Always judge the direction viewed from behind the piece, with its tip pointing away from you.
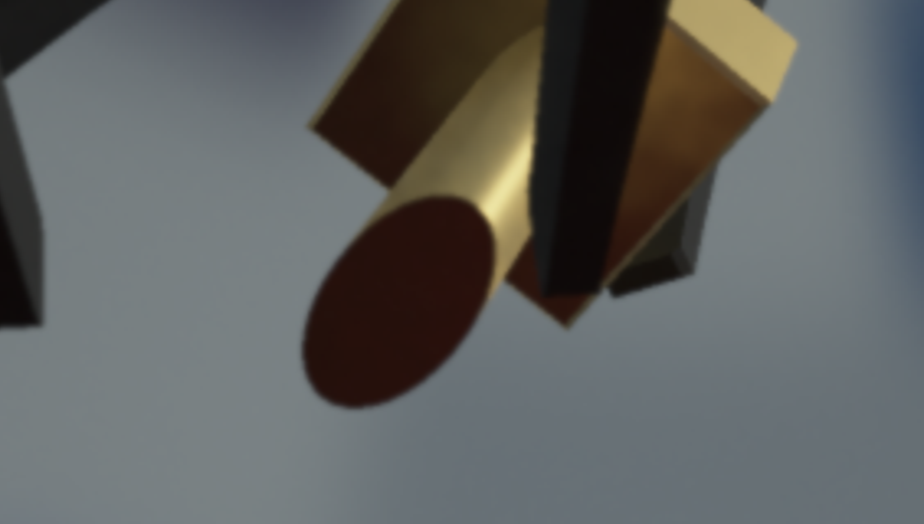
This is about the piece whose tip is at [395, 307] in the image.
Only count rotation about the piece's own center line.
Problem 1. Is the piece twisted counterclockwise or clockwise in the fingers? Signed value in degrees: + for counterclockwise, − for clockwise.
-30
